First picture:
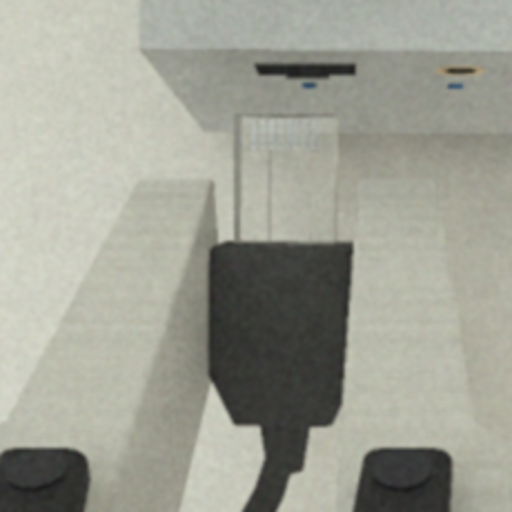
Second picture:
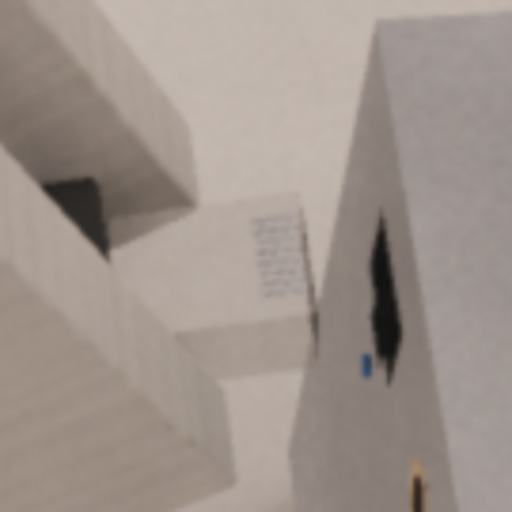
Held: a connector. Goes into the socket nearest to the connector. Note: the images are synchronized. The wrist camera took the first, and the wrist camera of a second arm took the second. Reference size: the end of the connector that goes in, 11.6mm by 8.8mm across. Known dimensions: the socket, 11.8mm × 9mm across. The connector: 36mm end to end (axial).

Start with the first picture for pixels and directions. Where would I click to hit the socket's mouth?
[306, 69]

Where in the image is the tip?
[287, 115]

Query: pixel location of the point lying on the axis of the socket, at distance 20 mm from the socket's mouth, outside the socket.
[304, 239]

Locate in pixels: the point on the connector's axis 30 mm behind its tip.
[285, 371]

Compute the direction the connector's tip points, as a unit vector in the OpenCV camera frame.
[0.01, -1.00, -0.02]

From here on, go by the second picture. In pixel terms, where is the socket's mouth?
[385, 299]

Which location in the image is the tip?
[309, 279]

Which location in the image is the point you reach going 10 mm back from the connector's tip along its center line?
[178, 297]

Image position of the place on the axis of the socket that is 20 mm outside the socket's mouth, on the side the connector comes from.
[122, 314]

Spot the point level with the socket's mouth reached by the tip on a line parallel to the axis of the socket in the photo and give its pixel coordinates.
[382, 275]

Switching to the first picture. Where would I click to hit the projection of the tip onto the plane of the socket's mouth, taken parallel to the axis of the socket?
[287, 69]

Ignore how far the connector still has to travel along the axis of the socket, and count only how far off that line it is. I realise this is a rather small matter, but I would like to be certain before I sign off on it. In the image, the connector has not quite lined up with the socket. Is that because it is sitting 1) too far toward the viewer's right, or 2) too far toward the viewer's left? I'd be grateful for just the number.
2

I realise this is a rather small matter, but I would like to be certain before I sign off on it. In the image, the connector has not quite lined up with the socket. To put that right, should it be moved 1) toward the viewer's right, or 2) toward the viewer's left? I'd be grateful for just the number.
1

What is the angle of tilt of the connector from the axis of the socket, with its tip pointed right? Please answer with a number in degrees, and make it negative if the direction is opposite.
-0.1

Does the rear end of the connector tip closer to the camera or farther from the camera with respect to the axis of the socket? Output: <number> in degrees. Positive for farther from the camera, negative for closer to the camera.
7.5

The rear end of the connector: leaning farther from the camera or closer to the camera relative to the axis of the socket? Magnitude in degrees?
Farther, 7.5 degrees
